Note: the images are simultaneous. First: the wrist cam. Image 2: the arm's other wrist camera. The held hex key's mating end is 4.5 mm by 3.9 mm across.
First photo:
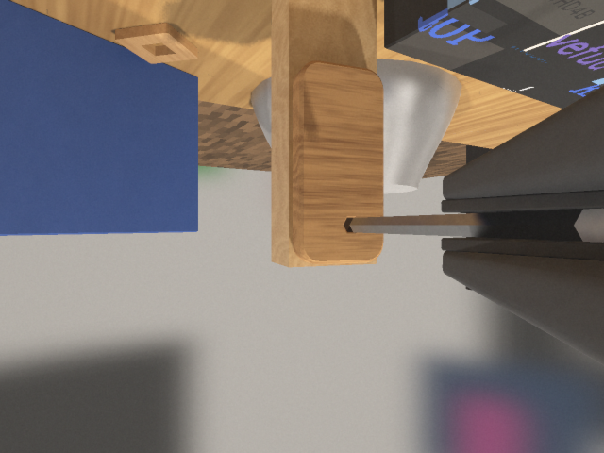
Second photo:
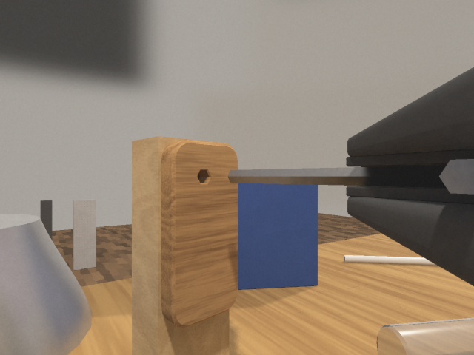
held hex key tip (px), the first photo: (356, 225)
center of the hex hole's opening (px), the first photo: (351, 224)
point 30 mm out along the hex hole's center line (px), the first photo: (415, 224)
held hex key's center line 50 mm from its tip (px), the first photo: (523, 225)
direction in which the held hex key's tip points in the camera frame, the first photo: [-0.35, 0.00, 0.94]
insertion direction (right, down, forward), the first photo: [-0.35, 0.00, 0.94]
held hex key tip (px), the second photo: (232, 176)
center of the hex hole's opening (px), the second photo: (204, 176)
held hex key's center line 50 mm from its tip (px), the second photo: (414, 176)
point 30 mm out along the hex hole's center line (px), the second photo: (278, 176)
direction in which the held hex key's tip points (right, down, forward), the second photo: [-0.69, 0.00, 0.72]
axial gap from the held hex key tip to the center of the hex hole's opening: 9.5 mm
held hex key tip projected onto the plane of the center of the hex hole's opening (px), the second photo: (212, 176)
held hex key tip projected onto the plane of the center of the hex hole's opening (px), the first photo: (340, 225)
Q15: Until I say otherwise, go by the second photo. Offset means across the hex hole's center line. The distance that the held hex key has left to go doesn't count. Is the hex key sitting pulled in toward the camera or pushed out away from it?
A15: Pushed out away from the camera, 3.5 mm.
